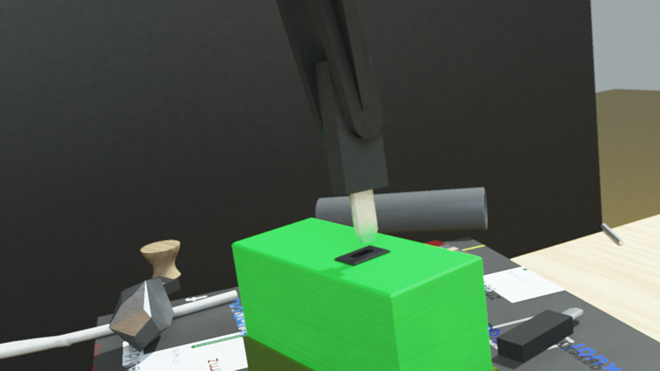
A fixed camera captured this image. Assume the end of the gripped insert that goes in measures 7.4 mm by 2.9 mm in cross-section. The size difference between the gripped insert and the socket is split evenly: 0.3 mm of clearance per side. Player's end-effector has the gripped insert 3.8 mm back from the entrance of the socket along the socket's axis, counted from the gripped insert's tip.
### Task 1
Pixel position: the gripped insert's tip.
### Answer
(367, 241)
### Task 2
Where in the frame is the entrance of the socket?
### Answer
(362, 253)
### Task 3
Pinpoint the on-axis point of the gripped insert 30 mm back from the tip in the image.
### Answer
(353, 139)
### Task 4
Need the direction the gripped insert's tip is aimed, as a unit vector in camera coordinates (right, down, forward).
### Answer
[0.14, 0.98, 0.14]
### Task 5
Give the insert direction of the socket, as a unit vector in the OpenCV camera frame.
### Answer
[0.13, 0.97, 0.22]
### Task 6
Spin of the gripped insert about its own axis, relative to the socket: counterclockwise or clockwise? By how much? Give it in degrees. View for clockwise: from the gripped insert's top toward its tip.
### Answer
Clockwise, 8 degrees
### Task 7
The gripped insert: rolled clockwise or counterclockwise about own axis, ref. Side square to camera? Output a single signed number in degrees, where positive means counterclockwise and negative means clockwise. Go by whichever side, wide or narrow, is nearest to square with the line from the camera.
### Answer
30
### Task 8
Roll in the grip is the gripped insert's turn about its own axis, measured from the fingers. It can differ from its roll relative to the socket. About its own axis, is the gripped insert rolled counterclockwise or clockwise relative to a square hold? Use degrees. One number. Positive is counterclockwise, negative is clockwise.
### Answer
-12
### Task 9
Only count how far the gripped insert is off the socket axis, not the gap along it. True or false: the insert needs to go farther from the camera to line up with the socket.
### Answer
True
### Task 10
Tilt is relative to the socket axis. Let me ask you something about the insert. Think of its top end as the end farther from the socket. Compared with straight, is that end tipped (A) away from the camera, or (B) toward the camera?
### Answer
A
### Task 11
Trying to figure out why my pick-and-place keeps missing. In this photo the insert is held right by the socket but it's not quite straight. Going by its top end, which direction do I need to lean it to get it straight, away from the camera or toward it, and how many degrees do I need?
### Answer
Toward the camera, 5°
